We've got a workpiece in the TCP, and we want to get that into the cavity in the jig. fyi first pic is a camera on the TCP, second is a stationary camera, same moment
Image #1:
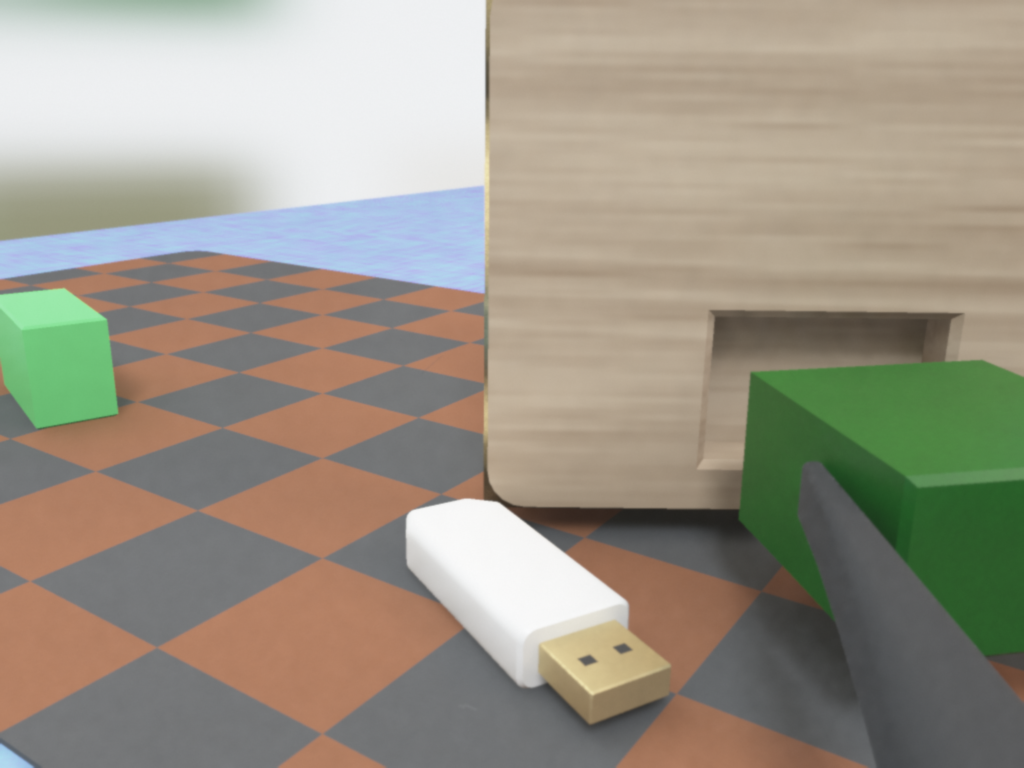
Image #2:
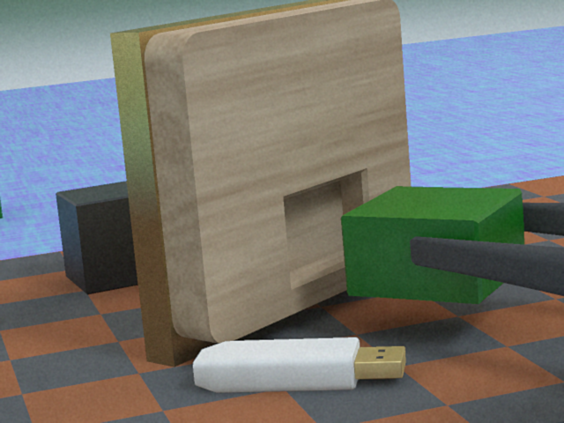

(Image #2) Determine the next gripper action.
Swing the workpiece's tail end 3° down in the image and 9° closer to the camera, pivoting on its leading end. Move the workpiece 2.2 mm up in the image and 0.8 mm closer to the camera. Then push it straight in.
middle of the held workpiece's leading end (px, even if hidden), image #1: (856, 437)
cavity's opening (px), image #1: (827, 393)
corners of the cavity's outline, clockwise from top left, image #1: (716, 318), (955, 321), (932, 464), (704, 461)
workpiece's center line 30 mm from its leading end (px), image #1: (989, 525)
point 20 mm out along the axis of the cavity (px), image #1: (872, 436)
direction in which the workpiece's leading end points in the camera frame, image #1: [-0.17, -0.29, 0.94]
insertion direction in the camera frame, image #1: [0.00, -0.30, 0.95]
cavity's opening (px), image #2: (330, 227)
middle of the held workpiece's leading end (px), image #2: (370, 238)
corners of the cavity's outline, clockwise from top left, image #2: (286, 200), (364, 173), (370, 251), (293, 283)
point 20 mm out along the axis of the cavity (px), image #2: (386, 232)
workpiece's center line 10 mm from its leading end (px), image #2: (402, 240)
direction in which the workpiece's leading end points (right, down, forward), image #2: [-0.87, -0.03, 0.49]
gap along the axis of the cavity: 14.1 mm
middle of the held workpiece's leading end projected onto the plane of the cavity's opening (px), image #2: (331, 234)
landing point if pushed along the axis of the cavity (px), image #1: (826, 407)
